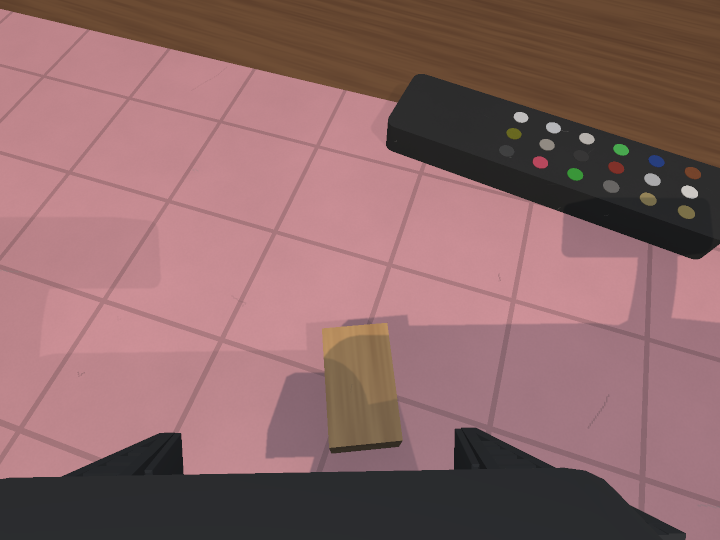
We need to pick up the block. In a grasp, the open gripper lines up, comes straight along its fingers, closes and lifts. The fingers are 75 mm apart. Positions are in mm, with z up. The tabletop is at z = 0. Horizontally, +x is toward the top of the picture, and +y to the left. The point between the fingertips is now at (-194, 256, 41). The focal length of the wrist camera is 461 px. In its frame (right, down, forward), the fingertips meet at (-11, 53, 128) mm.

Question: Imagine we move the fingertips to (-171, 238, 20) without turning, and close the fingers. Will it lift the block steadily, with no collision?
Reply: No.

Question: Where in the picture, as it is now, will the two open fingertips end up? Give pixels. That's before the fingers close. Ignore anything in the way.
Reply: (267, 395) and (487, 391)
